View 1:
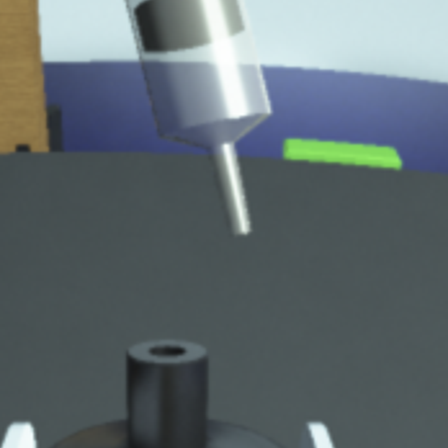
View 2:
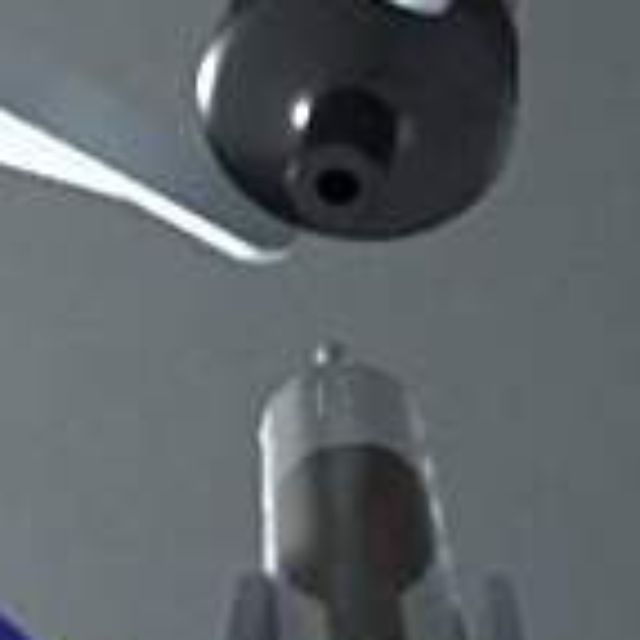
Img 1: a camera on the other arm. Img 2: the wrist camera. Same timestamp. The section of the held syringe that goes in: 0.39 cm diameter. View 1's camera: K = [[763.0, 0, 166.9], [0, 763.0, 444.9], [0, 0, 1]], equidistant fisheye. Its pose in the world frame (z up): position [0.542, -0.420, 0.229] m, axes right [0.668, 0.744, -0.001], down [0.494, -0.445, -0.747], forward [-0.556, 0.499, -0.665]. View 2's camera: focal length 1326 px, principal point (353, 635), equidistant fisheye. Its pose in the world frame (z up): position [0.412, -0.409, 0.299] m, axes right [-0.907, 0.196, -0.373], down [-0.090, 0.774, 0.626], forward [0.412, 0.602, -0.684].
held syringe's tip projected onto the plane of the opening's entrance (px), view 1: (237, 337)
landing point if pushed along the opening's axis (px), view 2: (348, 273)
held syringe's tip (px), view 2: (332, 354)
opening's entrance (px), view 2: (337, 186)
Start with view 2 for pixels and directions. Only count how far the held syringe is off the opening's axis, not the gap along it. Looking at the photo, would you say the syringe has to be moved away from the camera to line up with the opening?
No
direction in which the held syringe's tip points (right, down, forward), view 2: [-0.07, -0.67, 0.74]
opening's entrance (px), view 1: (167, 351)
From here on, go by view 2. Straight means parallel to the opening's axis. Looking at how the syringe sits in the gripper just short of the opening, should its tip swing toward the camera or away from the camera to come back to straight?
Its tip should swing 11° toward the camera.
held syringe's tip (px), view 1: (239, 233)
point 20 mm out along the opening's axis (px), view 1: (167, 206)
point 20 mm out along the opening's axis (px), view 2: (313, 288)
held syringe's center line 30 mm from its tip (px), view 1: (191, 30)
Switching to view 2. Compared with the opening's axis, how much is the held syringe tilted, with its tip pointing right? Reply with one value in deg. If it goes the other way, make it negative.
-9
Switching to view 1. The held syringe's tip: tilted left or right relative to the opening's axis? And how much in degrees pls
right, 13 deg
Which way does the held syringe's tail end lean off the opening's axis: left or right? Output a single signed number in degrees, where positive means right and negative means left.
-13
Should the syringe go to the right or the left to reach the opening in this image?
The left
